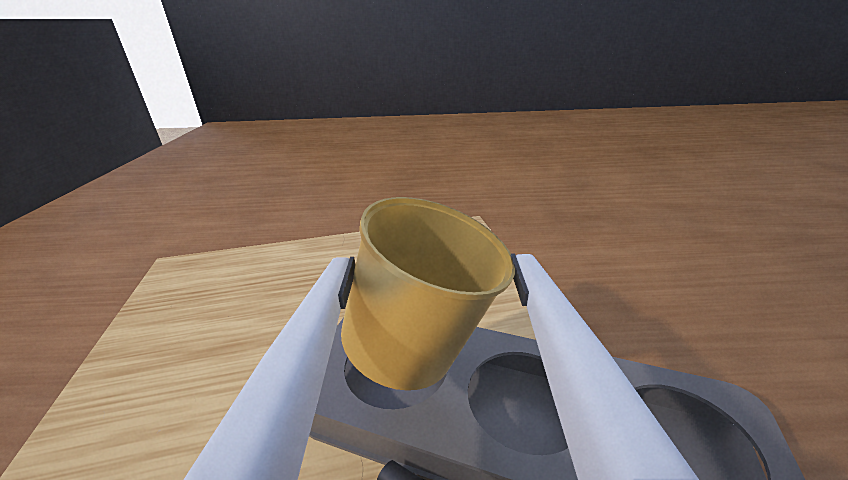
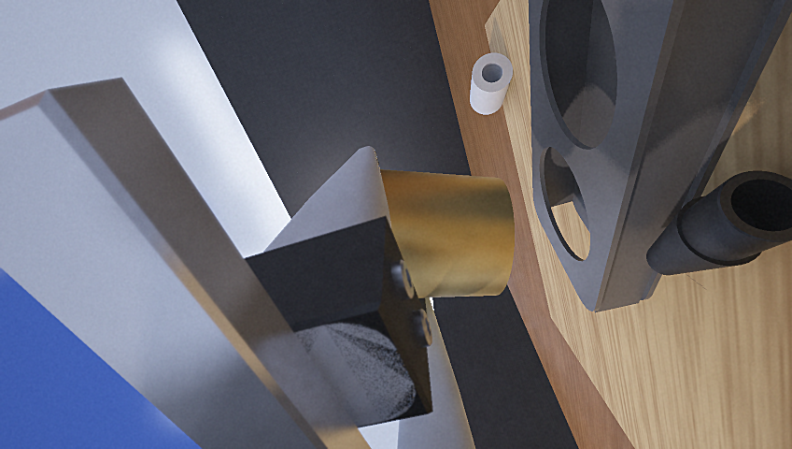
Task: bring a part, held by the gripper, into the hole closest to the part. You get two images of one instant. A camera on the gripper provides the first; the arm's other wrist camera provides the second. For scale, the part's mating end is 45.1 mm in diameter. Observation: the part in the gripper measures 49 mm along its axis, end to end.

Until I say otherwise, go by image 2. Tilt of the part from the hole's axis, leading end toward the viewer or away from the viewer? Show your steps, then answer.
If it were straight, the part would be seen about 85° from end-on
It's seen about 73° from end-on
Its rear end leans 85 - 73 = 12° toward the viewer, so its leading end points away from the viewer
Final answer: Away
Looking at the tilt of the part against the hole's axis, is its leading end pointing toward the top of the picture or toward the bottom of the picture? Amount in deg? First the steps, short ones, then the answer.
Leading end at [493, 236]
30 mm back along its center line: [416, 234]
If it were straight, that would be at [419, 256]
The difference has a component of 21.2 px toward the top of the picture
At about 2.54 px/mm, that's 21.2 / 2.54 = 8.3 mm
Its rear end leans asin(8.3 / 30) = 16° that way, so its leading end points toward the bottom of the picture
Final answer: 16 deg down
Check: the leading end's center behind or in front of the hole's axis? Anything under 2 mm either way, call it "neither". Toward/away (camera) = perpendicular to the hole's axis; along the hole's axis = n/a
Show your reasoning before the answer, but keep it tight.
Image 2: leading end at [493, 236], hole at [561, 204]
Image 1: leading end at [398, 339], hole at [396, 362]
Let g be the gap along the axis, d the offset away from image 2's camera, and s the offset downward in image 2
s ≈ 5.3 mm
In image 2 it looks 26.0 mm out along the axis: 0.96 g + 0.28 d = 26.0
In image 1 it looks 8.5 mm out along the axis: 0.65 g + 0.69 d - 0.32 s = 8.5
Solving: g = 31.4 mm, d = -14.8 mm
Final answer: In front
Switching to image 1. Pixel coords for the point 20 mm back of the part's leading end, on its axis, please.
[413, 302]
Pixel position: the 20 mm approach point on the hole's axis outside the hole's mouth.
[393, 331]
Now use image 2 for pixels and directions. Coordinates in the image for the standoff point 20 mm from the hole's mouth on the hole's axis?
[513, 217]
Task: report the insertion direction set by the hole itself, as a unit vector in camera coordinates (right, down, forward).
[0.95, -0.27, -0.16]
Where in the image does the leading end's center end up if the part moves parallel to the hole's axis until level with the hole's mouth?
[577, 213]
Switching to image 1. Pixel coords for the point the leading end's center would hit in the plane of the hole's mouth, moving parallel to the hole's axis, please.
[402, 390]
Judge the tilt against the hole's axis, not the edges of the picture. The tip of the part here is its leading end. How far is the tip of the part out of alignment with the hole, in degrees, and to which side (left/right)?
20 degrees, left
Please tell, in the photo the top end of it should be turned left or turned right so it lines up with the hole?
left
